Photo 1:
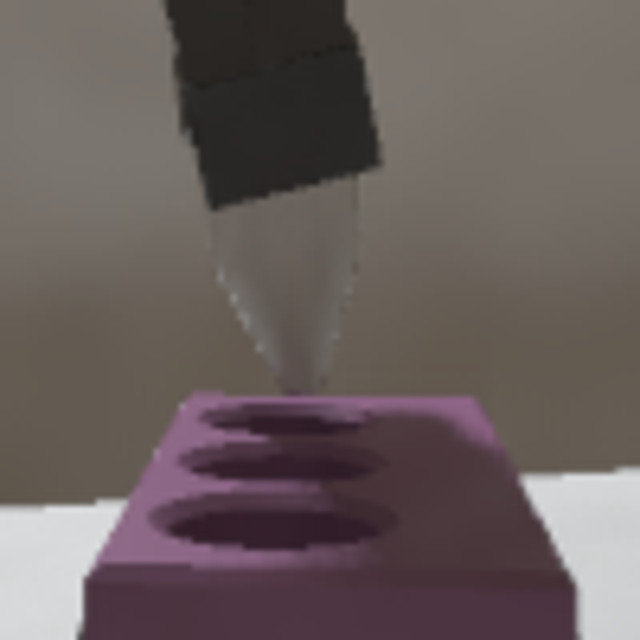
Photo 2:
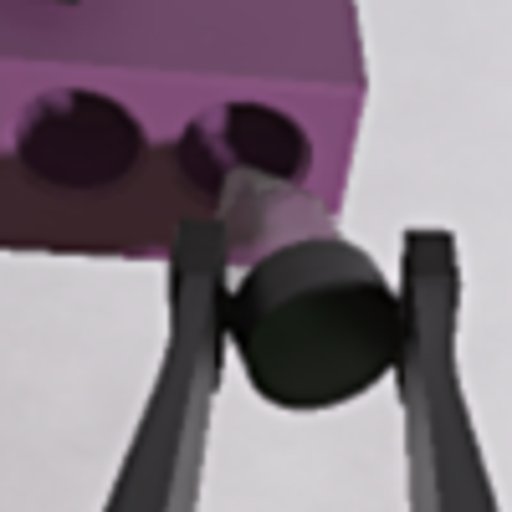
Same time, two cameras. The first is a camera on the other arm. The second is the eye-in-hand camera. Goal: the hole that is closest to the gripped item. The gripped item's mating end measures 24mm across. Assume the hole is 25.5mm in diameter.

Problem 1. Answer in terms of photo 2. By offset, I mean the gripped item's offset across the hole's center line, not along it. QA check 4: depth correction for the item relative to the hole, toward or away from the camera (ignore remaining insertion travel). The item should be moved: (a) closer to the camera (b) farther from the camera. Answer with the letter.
a
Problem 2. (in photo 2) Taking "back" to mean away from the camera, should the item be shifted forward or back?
forward
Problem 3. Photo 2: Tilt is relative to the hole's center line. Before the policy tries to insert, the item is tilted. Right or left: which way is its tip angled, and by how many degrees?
Left, 16 degrees
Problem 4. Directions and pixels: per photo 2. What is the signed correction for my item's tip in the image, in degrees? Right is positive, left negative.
16°
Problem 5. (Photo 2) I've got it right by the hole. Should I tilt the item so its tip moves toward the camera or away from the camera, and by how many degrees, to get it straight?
Tip toward the camera, 6°
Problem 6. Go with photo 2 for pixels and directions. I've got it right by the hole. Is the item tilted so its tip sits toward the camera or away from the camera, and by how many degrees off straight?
Tip away from the camera, 6°
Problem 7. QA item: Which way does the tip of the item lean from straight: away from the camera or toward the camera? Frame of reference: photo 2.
The tip leans 6° away from the camera.
